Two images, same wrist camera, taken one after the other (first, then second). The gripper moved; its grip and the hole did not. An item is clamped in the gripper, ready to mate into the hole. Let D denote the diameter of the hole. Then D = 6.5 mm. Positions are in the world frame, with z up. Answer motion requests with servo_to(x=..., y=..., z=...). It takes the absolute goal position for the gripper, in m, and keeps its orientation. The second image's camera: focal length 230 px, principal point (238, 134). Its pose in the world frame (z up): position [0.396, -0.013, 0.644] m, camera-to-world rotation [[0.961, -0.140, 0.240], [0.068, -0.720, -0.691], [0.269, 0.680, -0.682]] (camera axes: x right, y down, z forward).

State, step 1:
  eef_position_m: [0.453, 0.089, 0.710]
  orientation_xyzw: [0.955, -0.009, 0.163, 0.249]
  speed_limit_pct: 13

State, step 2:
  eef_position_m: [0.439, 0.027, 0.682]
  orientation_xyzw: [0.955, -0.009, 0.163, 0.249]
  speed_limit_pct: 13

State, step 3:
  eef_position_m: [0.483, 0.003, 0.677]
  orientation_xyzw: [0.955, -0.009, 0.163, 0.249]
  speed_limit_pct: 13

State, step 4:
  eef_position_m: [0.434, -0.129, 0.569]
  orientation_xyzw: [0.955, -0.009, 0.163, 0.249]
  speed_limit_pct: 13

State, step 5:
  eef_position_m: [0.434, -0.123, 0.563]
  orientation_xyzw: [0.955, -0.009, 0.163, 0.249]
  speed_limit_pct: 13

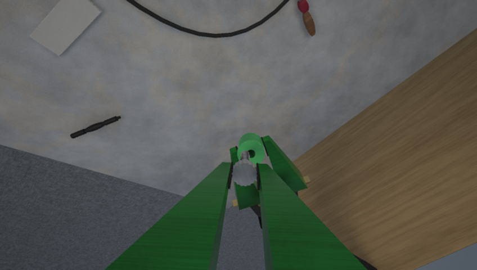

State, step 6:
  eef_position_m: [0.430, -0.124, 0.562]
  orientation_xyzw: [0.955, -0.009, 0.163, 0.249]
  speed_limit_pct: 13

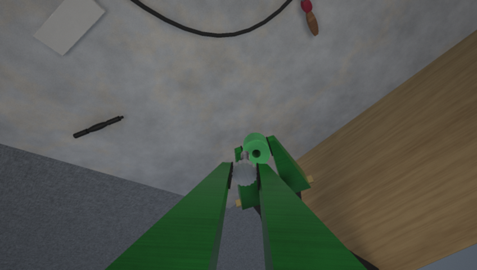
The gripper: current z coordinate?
0.562
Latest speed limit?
13%
